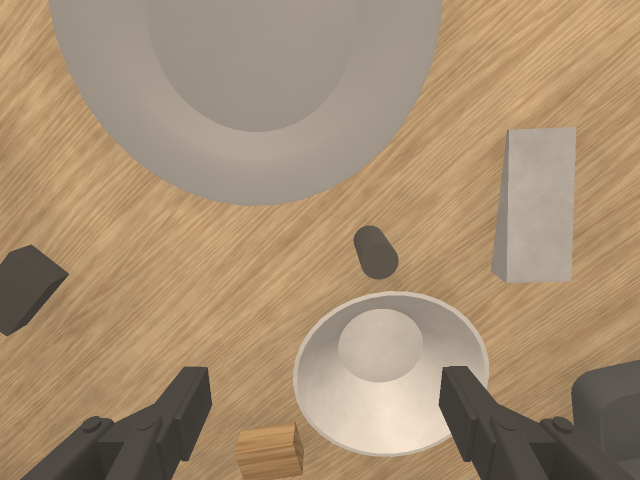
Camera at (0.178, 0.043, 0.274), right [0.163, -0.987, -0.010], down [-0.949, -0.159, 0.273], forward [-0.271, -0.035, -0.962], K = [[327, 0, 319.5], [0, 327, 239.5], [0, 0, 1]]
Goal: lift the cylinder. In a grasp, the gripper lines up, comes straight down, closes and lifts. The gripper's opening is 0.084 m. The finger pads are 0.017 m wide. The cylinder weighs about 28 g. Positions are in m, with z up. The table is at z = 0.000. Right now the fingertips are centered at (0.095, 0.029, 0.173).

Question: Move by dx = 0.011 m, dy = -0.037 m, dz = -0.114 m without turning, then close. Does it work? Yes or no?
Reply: No

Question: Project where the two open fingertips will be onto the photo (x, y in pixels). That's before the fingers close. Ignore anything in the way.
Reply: (318, 266) and (439, 265)

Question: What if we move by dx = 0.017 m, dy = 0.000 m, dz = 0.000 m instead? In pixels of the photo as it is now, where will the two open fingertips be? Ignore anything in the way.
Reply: (214, 345) and (452, 345)

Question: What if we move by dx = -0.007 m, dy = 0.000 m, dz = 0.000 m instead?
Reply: (209, 400) and (435, 400)

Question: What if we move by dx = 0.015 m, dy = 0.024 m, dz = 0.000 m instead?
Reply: (146, 341) and (385, 340)

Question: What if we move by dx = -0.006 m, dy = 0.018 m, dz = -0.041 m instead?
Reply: (200, 332) and (371, 332)

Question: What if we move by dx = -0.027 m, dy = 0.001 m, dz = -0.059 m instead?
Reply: (239, 351) and (389, 350)

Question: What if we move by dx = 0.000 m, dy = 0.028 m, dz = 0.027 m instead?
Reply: (82, 438) and (377, 438)

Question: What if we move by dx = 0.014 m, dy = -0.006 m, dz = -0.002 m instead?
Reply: (232, 353) and (465, 352)
